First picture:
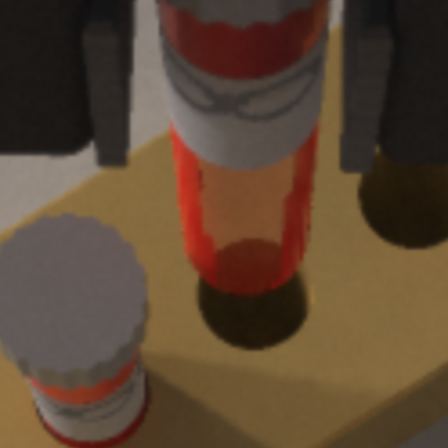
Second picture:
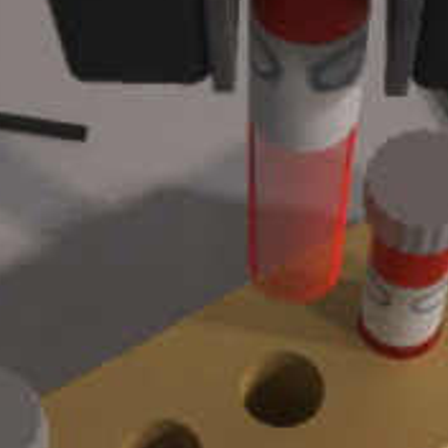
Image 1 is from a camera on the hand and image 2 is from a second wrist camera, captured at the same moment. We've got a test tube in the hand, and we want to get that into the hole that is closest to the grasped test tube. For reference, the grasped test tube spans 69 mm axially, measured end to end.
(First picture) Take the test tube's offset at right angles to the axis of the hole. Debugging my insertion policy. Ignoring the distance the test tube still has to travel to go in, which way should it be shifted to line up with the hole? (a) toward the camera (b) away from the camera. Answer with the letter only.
b

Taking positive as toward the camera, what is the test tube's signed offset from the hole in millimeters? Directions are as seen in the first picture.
+3.3 mm

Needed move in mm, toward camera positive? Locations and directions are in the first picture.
-3.3 mm

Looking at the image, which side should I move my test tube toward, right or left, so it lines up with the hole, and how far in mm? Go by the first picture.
Right, 1.2 mm

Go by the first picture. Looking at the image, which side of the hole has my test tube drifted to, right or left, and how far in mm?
Left, 1.2 mm
